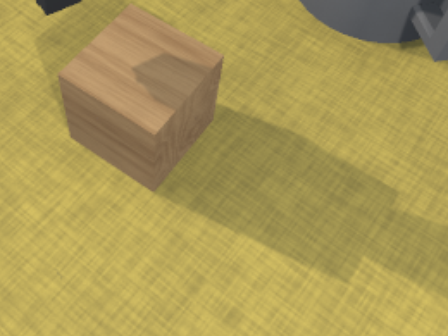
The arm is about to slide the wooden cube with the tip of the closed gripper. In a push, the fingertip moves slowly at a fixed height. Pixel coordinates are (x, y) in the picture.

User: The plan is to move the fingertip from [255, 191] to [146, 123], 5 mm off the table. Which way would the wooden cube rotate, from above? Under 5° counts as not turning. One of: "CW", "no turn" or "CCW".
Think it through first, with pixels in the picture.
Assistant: In the picture, it goes mostly left.
The center of mass is at [142, 99]. Projected to the push's height, it's at [142, 121].
The push's line passes through the center of mass.
Pushing left, through the center of mass, slides it with almost no turn.
Answer: no turn
